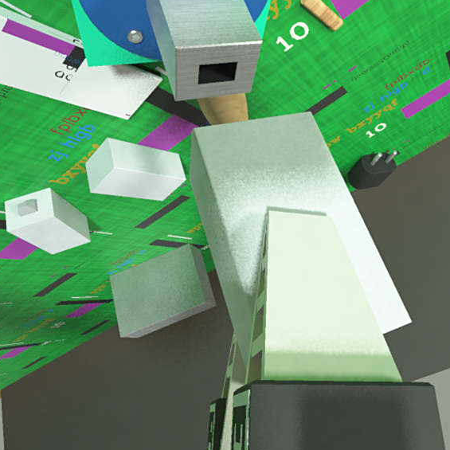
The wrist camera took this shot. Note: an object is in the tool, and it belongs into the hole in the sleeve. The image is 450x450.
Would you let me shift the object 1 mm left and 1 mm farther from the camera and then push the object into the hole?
Yes. It's already straight, so go ahead.
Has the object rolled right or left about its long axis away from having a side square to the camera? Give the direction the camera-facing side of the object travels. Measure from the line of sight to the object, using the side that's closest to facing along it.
Right
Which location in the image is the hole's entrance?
(217, 73)
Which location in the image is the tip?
(239, 125)
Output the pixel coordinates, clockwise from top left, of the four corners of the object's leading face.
(231, 122), (248, 120), (246, 127), (230, 129)
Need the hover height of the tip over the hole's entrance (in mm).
20
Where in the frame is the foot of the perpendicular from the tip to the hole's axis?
(238, 128)
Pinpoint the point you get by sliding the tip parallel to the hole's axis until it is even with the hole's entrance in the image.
(218, 69)
